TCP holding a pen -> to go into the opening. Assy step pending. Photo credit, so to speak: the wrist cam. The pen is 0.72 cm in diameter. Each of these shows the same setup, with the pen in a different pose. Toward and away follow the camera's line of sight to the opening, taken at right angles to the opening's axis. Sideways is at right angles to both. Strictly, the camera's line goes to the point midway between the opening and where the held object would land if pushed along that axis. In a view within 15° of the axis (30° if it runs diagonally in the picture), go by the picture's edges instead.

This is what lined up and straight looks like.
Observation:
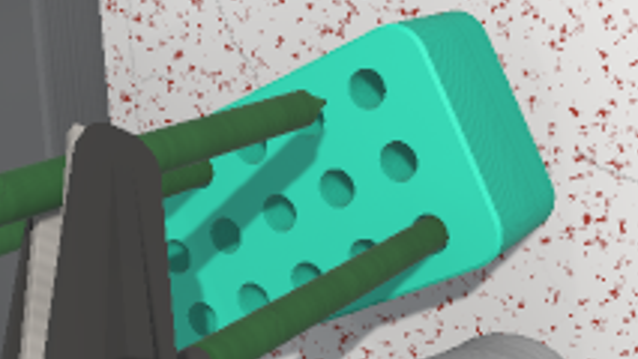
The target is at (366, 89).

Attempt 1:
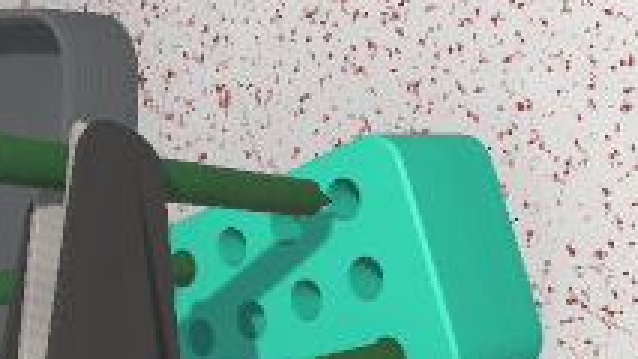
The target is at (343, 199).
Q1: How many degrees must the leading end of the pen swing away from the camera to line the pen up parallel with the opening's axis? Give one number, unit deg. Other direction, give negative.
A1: -8.2

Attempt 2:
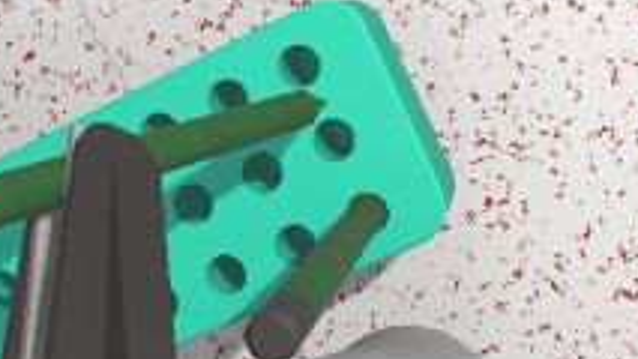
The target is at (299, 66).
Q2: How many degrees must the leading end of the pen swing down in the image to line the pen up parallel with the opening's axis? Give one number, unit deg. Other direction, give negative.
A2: 5.1

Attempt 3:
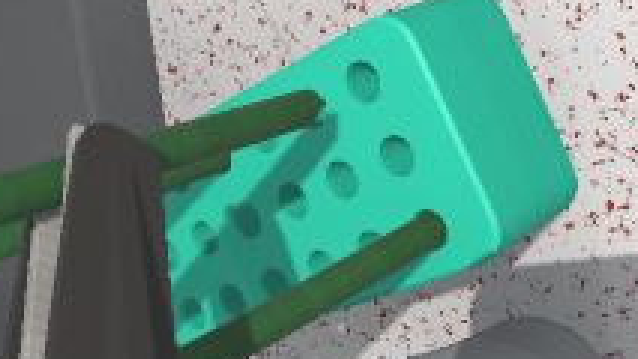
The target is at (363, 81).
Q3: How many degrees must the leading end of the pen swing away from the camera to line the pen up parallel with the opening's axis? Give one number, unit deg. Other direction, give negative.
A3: -11.0

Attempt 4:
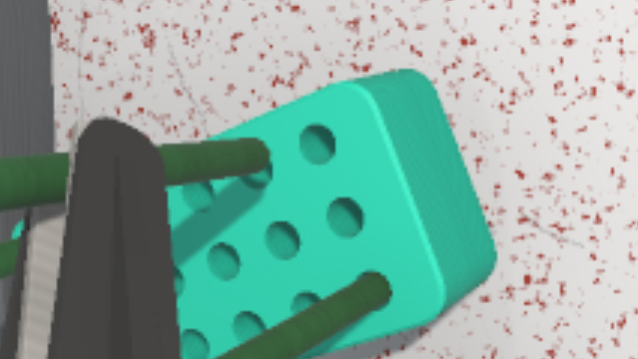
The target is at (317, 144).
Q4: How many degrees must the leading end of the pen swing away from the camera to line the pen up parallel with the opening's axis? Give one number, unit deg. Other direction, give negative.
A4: -8.4

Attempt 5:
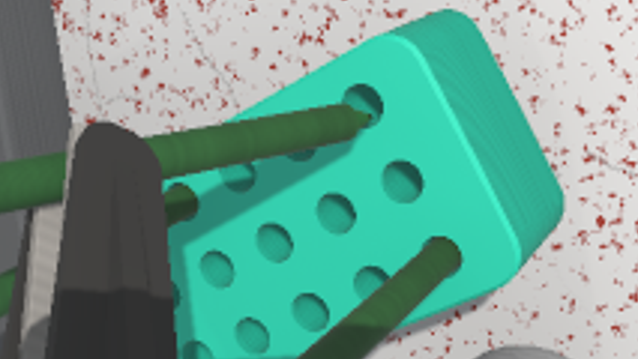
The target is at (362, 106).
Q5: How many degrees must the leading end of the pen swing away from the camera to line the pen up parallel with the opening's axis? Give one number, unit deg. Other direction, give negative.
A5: 8.8

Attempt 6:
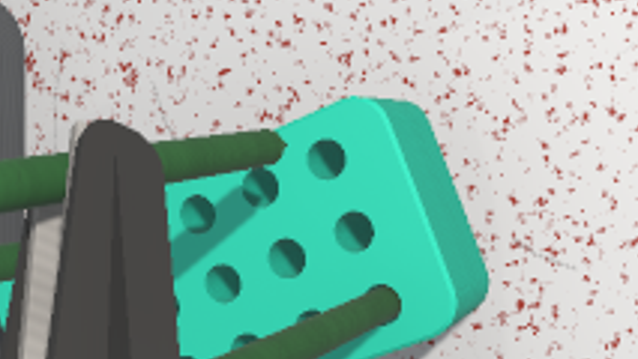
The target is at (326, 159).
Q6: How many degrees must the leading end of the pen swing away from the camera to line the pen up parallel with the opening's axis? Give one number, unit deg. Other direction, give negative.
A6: 3.0

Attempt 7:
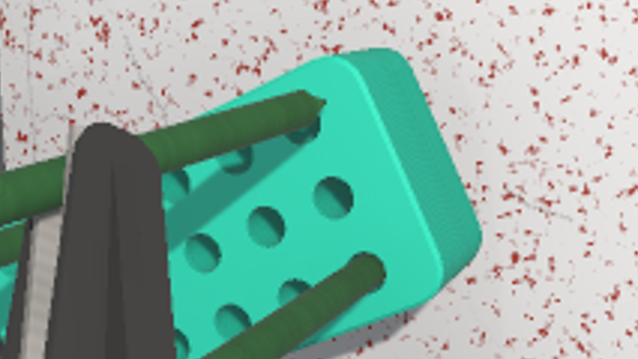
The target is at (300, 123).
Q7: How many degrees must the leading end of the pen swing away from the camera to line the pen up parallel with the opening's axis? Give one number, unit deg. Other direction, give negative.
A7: 9.4
